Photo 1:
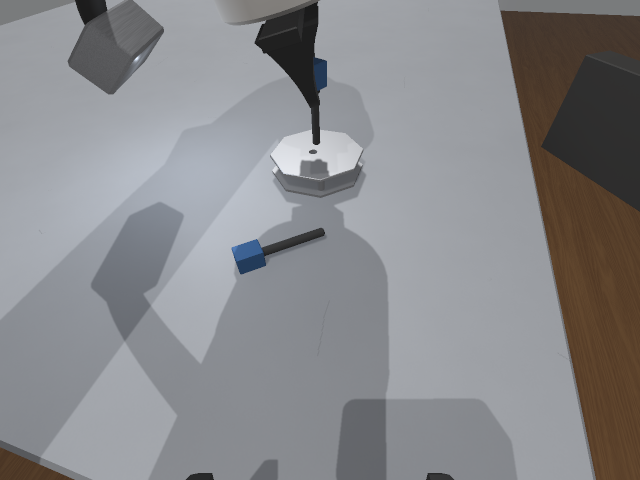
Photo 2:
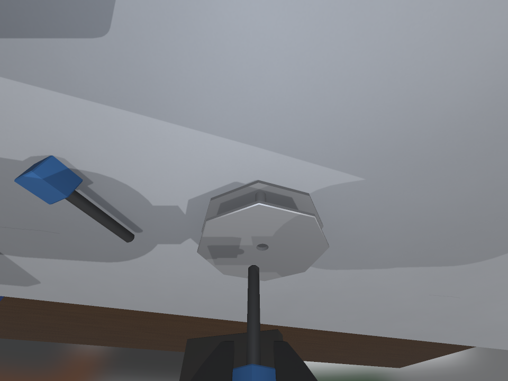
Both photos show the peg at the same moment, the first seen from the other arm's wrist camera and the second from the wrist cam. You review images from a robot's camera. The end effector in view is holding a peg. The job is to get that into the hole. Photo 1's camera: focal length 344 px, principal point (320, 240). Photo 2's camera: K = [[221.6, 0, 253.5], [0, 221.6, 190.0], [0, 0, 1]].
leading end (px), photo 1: (316, 143)
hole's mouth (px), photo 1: (313, 151)
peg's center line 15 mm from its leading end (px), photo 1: (315, 123)
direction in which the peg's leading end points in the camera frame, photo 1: [0.03, 0.69, 0.72]
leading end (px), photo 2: (253, 266)
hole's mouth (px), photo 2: (262, 247)
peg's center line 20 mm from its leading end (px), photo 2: (253, 311)
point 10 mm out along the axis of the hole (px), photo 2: (263, 265)
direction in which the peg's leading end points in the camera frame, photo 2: [0.00, -0.67, 0.74]
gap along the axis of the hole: 9.0 mm
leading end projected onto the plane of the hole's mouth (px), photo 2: (253, 250)
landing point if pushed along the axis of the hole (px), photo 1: (317, 155)
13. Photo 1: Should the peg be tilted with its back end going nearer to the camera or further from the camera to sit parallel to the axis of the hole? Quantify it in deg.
0°
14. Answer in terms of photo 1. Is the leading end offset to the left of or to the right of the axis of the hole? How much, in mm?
2.7 mm right
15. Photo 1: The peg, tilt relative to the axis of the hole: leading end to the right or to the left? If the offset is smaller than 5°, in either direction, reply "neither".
neither
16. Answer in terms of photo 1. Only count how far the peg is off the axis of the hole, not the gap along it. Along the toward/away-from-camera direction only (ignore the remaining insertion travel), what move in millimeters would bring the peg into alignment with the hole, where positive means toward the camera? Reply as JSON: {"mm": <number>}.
{"mm": -4.5}
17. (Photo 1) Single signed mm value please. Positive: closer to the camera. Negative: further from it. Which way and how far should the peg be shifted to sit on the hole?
-4.5
